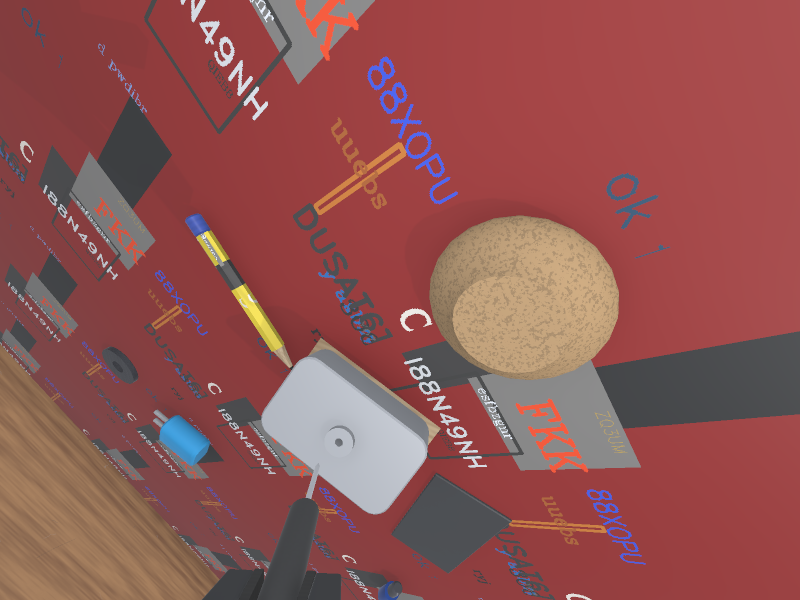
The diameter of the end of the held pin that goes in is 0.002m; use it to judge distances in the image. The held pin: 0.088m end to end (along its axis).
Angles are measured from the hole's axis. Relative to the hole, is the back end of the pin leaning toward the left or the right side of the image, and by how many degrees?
Toward the right side, 12 degrees

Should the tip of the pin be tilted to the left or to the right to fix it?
The tip should be tilted to the right.

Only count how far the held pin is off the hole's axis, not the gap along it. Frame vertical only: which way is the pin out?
Toward the top

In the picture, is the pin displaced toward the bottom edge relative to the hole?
No

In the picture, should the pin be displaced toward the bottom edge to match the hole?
Yes
